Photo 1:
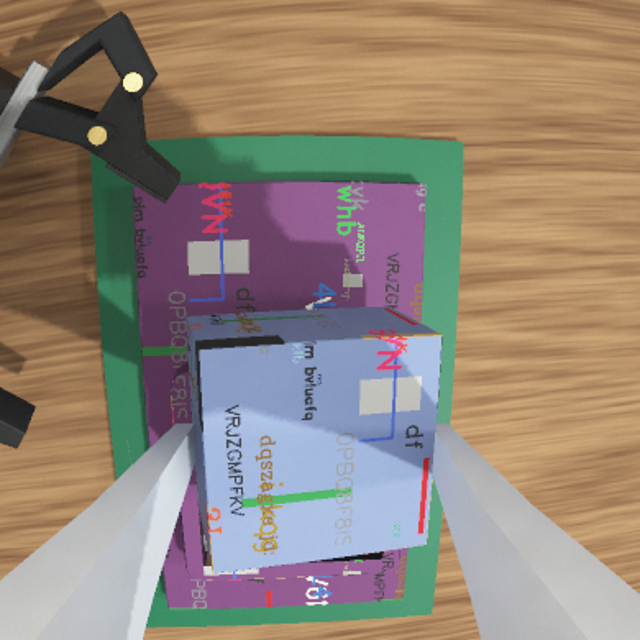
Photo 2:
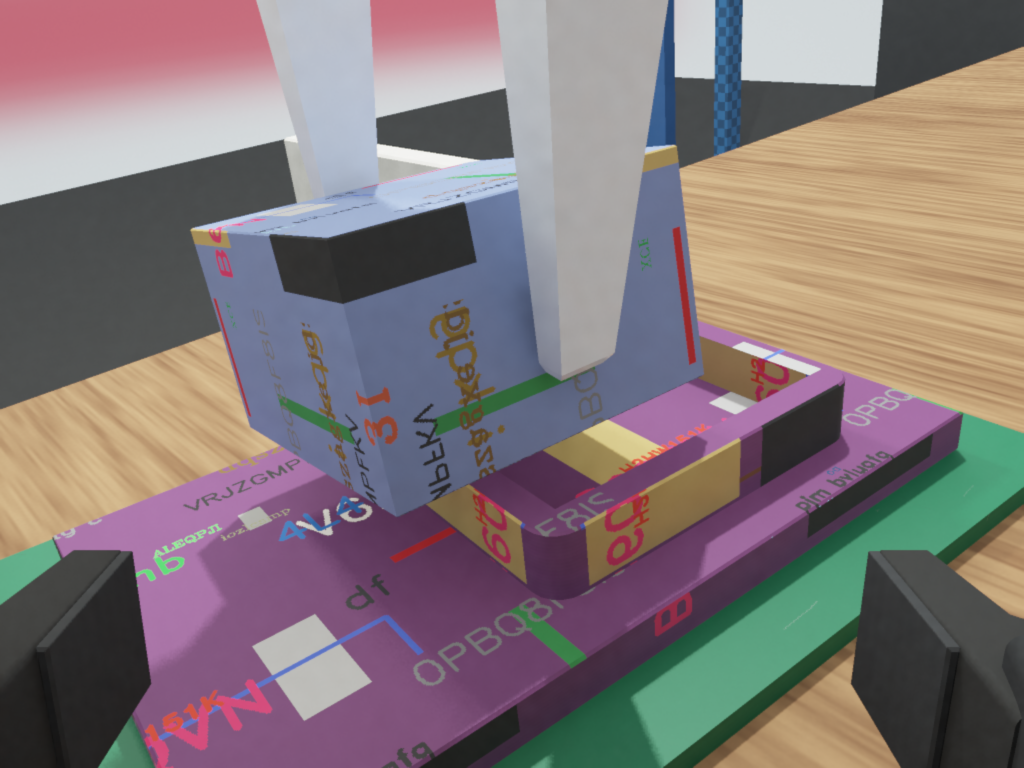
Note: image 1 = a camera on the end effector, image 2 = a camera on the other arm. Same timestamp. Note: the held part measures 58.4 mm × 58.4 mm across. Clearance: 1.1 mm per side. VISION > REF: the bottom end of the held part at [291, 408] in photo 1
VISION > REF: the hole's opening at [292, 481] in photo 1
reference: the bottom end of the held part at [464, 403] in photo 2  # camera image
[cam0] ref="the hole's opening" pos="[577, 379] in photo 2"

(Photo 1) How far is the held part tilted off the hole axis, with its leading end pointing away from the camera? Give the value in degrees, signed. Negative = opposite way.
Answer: -2
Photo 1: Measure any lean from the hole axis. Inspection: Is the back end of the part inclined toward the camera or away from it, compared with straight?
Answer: The back end is inclined 2° away from the camera.
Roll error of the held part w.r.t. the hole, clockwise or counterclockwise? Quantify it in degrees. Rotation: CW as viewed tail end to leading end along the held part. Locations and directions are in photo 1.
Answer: 0 deg
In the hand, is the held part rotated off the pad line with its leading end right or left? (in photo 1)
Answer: left
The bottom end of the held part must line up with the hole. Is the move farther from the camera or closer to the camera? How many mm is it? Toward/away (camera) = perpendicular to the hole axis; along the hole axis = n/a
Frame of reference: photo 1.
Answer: farther, 25.9 mm
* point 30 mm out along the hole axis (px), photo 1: [299, 527]
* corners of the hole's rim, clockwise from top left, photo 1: [190, 392], [391, 386], [383, 559], [203, 566]
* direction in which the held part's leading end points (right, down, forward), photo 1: [-0.25, -0.37, 0.90]
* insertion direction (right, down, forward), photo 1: [-0.08, -0.37, 0.93]
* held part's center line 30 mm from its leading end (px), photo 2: [427, 234]
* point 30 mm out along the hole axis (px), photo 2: [567, 228]
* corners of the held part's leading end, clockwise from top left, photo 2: [250, 428], [504, 334], [704, 375], [397, 518]
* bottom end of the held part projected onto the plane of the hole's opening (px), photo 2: [467, 429]
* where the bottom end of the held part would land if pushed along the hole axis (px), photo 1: [290, 402]
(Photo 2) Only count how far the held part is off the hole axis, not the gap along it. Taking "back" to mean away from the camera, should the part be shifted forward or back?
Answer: back
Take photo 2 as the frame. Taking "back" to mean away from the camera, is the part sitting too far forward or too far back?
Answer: too far forward
